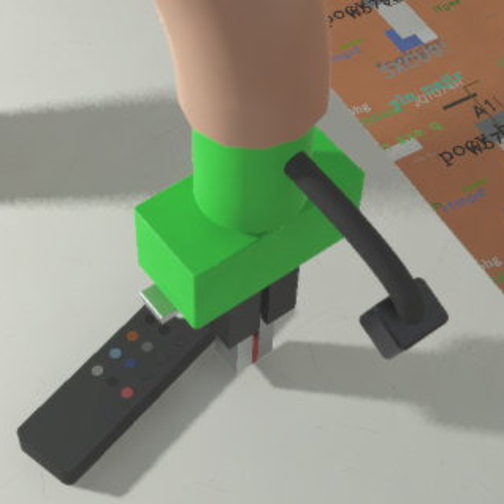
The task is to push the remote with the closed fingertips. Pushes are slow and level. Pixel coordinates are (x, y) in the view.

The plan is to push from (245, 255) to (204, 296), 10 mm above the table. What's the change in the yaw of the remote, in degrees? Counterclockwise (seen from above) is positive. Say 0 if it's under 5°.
0
